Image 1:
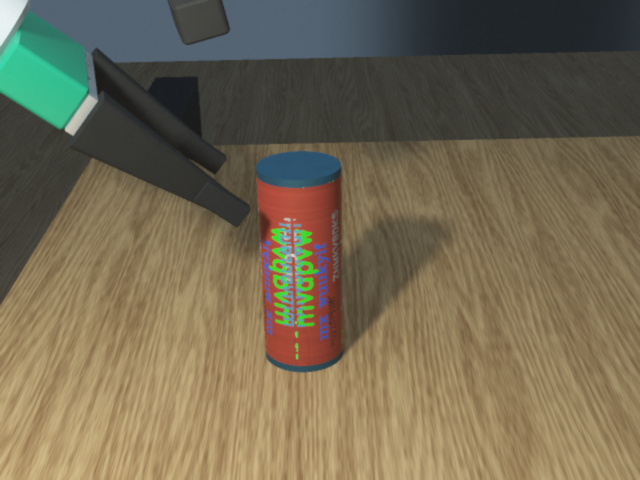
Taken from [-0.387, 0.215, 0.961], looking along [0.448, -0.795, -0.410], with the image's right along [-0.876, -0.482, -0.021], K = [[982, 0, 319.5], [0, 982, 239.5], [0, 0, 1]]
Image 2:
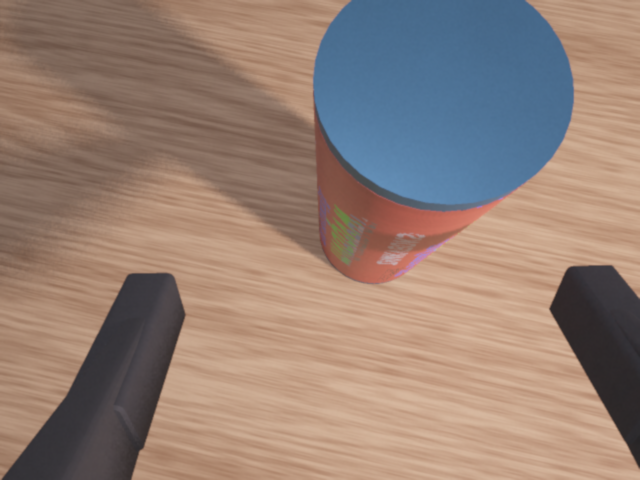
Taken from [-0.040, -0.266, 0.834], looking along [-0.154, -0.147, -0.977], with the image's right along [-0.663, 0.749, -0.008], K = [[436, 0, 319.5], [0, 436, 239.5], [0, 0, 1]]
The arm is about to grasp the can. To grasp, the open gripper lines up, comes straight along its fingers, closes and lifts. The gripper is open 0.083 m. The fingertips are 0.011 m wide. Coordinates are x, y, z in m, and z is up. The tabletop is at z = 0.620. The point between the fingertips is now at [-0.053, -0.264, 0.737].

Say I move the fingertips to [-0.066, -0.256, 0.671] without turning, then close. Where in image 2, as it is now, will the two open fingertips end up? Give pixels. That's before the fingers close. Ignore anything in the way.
[277, 299] and [500, 296]

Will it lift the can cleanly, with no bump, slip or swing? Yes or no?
No
